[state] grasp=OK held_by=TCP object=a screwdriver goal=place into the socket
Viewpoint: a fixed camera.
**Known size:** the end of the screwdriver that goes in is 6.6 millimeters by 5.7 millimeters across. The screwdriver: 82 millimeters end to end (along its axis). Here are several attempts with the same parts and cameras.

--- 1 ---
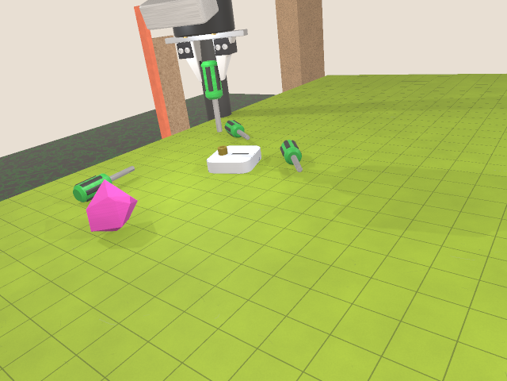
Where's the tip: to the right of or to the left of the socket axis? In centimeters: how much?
0.00 cm

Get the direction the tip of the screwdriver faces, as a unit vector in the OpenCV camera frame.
[0.11, 0.91, 0.41]

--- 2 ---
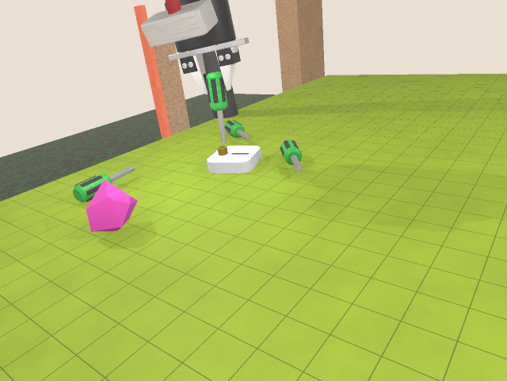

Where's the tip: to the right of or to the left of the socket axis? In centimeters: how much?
0.31 cm right

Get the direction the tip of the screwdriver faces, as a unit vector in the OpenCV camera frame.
[0.10, 0.91, 0.41]

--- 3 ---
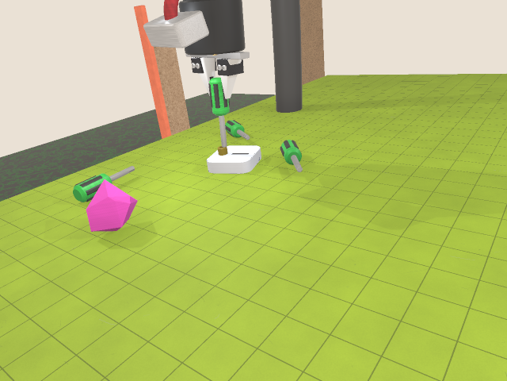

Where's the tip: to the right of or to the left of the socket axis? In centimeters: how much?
0.29 cm right

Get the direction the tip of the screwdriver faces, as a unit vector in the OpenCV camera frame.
[0.06, 0.91, 0.42]

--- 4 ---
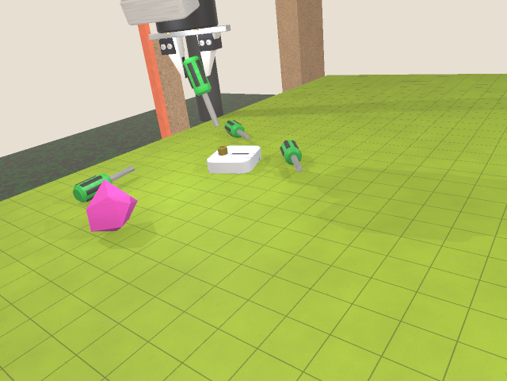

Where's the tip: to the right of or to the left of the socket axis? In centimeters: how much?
0.20 cm left

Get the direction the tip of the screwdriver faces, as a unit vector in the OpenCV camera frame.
[0.35, 0.89, 0.31]

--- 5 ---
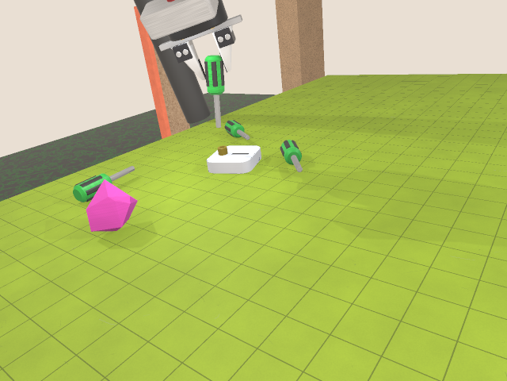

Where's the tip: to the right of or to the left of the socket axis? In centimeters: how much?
0.05 cm left

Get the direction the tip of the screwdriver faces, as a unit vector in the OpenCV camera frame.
[0.03, 0.90, 0.43]

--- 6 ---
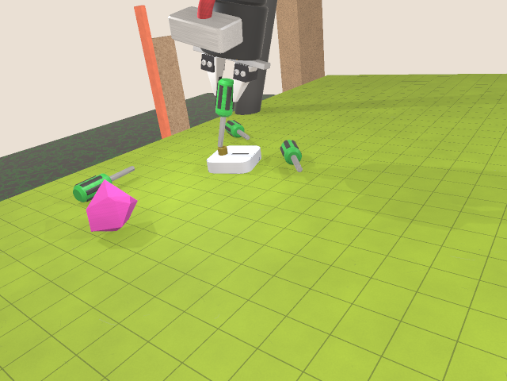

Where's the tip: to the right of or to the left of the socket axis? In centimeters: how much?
0.24 cm left

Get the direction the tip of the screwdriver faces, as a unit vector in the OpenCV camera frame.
[-0.14, 0.87, 0.48]

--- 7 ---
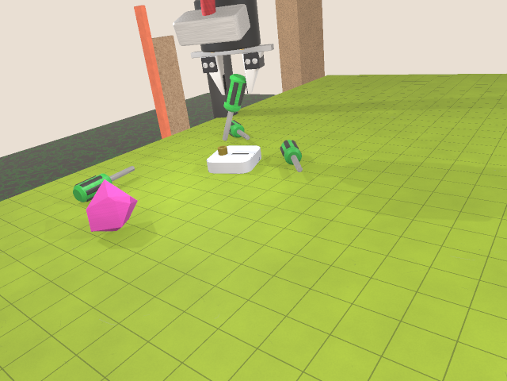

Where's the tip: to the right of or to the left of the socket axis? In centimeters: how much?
0.45 cm right

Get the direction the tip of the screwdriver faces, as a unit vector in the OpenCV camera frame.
[-0.24, 0.83, 0.51]

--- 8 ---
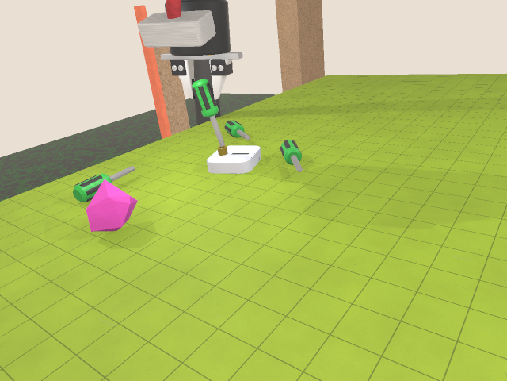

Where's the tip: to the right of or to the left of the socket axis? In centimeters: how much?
0.12 cm right

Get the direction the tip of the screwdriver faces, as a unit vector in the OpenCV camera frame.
[0.30, 0.86, 0.41]
